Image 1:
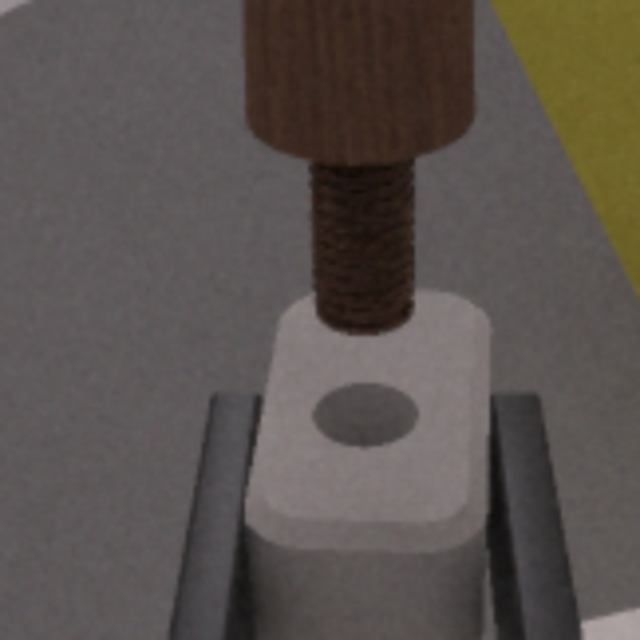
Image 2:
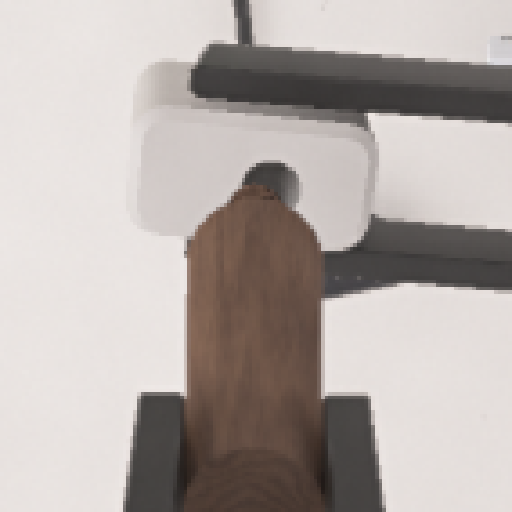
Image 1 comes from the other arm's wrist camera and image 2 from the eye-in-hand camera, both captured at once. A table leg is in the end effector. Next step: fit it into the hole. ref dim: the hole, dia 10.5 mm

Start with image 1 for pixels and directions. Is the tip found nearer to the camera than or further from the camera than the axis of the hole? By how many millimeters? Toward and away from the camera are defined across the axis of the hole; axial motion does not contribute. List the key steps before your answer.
Image 1: tip at (364, 311), hole at (365, 414)
Image 2: tip at (255, 211), hole at (270, 190)
Let g be the gap along the axis, d the offset away from image 1's camera, and s the offset to the right in image 1
s ≈ 0.1 mm
In image 1 it looks 10.0 mm out along the axis: 0.79 g + 0.61 d = 10.0
In image 2 it looks -3.0 mm across the axis (right is positive): -0.99 d + 0.17 s = -3.0
Solving: g = 10.3 mm, d = 3.0 mm
Answer: 3.0 mm further
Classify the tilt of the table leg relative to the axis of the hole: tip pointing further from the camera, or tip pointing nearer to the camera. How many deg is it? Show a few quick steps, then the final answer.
If it were straight, the table leg would be seen about 56° from end-on
It's seen about 58° from end-on
Its back end leans 58 - 56 = 2° further from the camera, so its tip points nearer to the camera
Answer: 2 deg nearer
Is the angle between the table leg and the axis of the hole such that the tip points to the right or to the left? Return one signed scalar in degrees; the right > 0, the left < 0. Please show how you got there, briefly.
Tip at (364, 311)
30 mm back along its center line: (358, 20)
If it were straight, that would be at (359, 26)
The difference has a component of 1.3 px to the left
At about 11.43 px/mm, that's 1.3 / 11.43 = 0.1 mm
Its back end leans asin(0.1 / 30) = 0° that way
Answer: 0
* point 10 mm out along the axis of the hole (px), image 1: (364, 331)
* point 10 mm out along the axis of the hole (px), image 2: (273, 212)
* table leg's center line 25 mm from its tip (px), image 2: (254, 272)
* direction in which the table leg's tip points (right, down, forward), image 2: [0.00, -0.48, 0.88]
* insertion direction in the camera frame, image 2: [-0.04, -0.48, 0.88]
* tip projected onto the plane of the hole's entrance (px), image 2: (252, 189)
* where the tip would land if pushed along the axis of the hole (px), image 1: (366, 395)
